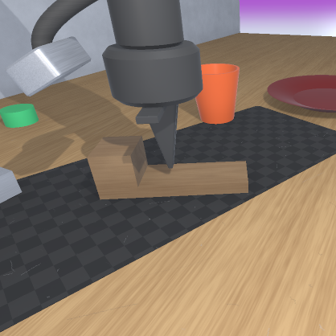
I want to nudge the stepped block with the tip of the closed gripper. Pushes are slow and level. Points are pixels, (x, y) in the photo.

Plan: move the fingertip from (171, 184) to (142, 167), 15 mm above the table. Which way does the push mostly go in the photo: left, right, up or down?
left

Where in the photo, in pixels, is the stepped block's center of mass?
(153, 171)

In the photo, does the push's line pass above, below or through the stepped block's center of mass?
Through it

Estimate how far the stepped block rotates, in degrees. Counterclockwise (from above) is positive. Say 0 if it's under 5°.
0
